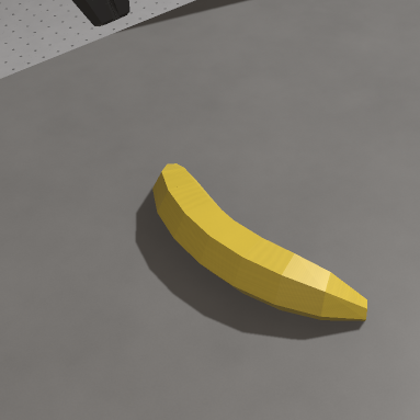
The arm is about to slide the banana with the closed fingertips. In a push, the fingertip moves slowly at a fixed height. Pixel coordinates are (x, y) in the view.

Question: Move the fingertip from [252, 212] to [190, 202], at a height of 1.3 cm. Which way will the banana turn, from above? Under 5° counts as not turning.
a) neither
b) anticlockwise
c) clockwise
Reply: b

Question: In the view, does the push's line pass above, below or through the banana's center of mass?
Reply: Above it

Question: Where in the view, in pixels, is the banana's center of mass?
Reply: [231, 242]
